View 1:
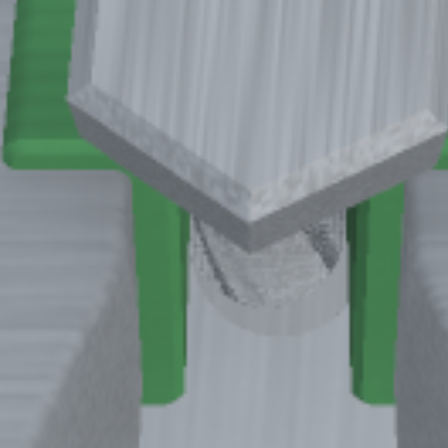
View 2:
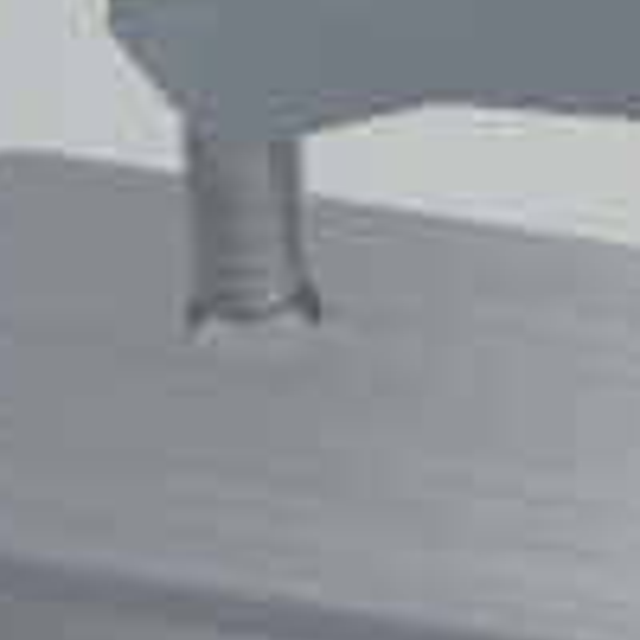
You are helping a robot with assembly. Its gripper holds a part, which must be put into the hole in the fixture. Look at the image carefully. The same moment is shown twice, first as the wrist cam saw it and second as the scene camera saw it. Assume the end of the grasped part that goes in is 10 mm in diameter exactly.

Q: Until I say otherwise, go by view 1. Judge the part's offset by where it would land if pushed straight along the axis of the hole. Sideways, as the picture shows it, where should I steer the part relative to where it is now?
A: Further right
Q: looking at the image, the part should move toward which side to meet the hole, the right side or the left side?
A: the right side
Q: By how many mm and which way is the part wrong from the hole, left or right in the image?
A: 0.8 mm left
